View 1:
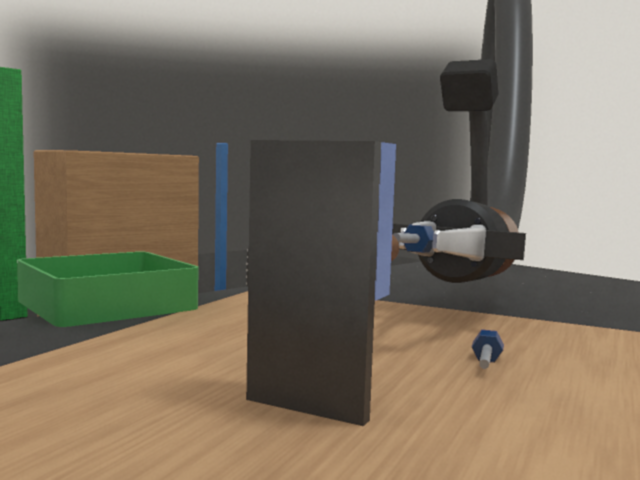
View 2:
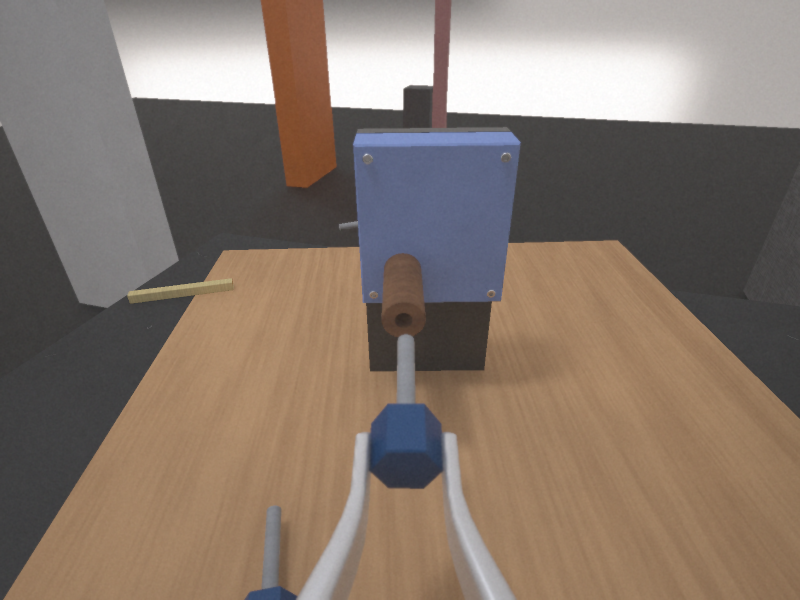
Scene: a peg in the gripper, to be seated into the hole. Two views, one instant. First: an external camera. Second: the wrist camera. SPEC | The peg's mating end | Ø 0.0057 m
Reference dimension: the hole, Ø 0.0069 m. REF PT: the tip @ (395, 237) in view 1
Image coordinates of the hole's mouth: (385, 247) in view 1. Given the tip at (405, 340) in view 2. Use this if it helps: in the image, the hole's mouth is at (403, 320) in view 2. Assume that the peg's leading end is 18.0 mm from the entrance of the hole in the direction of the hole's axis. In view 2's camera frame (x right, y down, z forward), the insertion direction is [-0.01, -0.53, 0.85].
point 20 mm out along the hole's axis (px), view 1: (397, 244)
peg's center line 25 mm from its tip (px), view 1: (410, 238)
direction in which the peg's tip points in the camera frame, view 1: [-0.46, 0.00, -0.89]
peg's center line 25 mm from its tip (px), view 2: (406, 396)
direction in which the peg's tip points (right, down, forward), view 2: [0.01, -0.61, 0.79]
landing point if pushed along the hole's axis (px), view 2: (405, 311)
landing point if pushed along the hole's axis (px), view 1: (384, 240)
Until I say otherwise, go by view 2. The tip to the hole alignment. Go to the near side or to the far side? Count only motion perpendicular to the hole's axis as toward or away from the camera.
far side
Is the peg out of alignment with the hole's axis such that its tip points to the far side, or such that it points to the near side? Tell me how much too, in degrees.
5.5° to the near side
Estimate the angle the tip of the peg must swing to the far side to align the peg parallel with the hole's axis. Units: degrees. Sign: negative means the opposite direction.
5.5
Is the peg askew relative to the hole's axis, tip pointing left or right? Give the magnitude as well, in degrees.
0.9° right
